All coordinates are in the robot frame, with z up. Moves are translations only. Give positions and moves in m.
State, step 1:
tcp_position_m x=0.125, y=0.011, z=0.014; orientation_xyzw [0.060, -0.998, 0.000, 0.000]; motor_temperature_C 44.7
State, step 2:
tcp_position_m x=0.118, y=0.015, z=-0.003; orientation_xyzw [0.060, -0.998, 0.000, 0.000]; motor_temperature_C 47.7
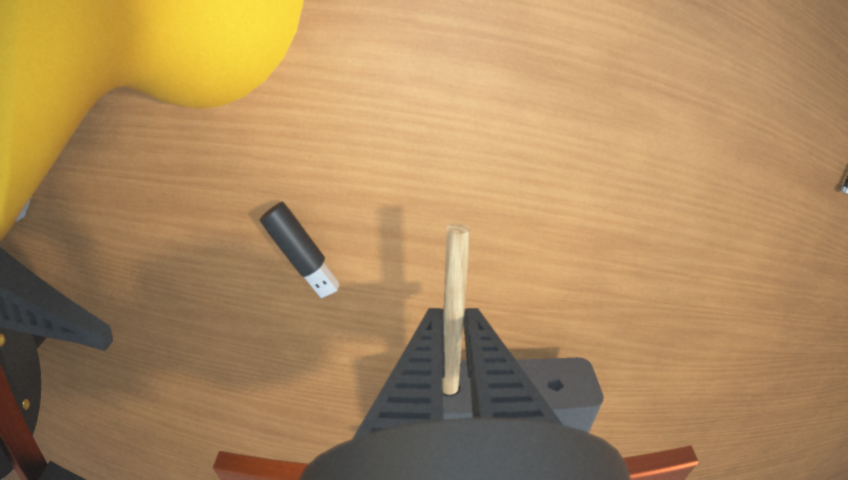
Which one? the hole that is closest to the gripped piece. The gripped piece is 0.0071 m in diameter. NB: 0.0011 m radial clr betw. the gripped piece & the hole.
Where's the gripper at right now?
x=0.118, y=0.015, z=-0.003
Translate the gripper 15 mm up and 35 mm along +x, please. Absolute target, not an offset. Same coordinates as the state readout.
x=0.153, y=0.015, z=0.012
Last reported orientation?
[0.060, -0.998, 0.000, 0.000]
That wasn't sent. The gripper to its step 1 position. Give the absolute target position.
x=0.125, y=0.011, z=0.014
